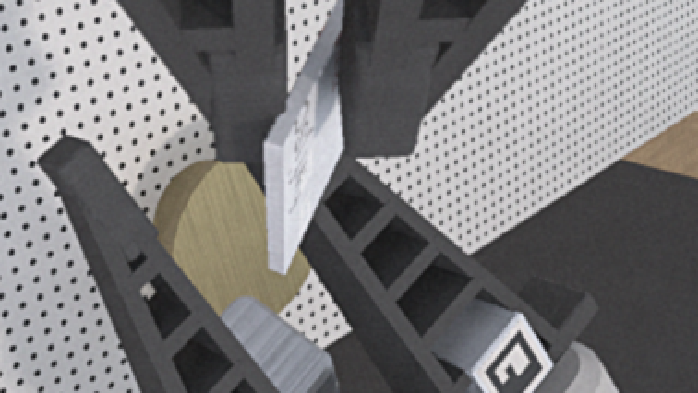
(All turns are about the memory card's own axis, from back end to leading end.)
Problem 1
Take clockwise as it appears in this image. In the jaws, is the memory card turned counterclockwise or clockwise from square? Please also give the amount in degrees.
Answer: Clockwise, 26°
